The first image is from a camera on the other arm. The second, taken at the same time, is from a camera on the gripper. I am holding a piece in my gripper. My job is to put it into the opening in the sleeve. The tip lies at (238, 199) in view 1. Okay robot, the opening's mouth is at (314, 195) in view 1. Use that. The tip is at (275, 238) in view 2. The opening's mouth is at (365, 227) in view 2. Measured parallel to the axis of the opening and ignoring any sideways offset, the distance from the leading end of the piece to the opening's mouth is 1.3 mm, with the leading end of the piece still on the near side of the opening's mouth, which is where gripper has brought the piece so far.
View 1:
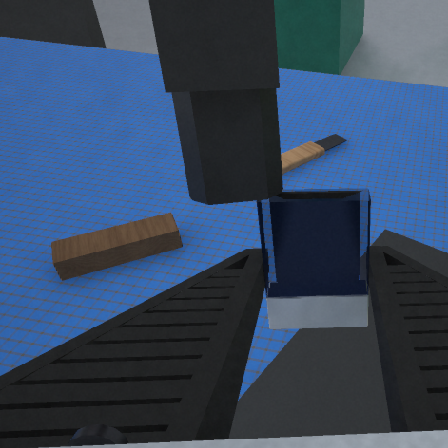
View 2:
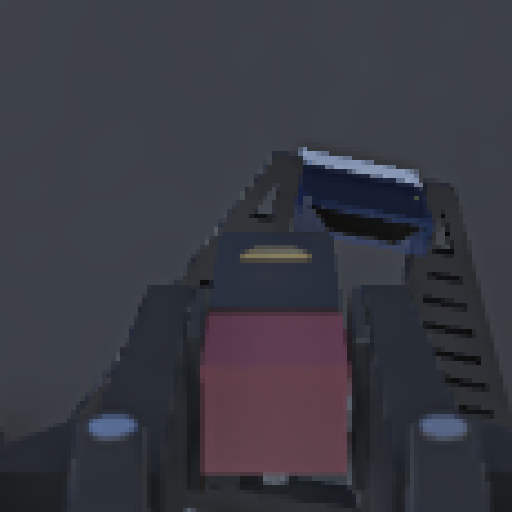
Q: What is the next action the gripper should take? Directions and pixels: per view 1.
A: Twist the piece 11° clockwise, as seen from its rear end. Shift the piece 15 mm right and 3 mm away from the camera. Then slide it straight in.

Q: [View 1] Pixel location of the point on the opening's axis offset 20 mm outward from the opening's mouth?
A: (310, 96)

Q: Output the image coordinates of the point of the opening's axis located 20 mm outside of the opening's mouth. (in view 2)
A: (372, 266)

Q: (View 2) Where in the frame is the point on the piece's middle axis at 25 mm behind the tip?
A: (275, 289)

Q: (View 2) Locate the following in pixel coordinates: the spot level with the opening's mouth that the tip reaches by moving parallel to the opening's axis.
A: (275, 236)

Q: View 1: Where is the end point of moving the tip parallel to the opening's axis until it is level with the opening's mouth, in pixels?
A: (238, 205)

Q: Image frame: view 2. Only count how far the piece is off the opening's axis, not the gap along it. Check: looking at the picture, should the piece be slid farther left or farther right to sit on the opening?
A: Farther right

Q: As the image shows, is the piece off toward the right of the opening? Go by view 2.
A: No
